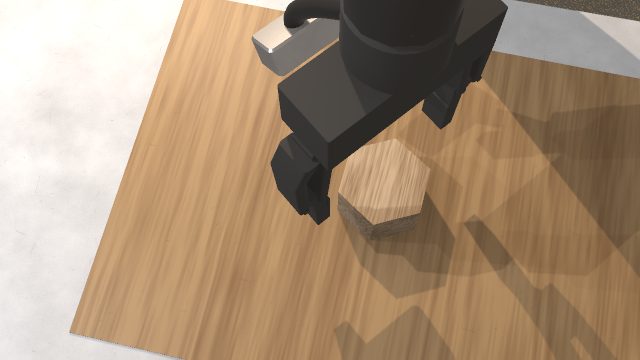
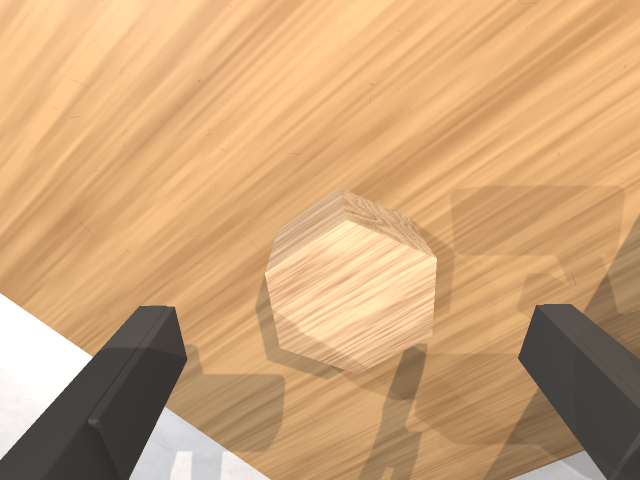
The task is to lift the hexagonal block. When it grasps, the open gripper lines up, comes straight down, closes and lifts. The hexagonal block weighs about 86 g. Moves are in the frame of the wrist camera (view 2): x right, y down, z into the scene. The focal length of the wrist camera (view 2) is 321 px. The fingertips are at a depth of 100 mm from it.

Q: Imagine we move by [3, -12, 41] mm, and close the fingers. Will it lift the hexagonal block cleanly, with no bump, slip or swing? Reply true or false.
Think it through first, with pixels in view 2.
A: Open fingertips: [229, 279] and [473, 278]
Their height above the table: 23 mm
Way in: clear.
The fingers overlap it by 17 mm from their tips.
Width at the pads: 65 mm
Once gripped, the pads press on it about 5° from head-on.
Weight: about 86 g
Center of mass: [348, 278], 2 mm horizontally from the middle of where it's gripped
The pads can hold that.
Answer: true
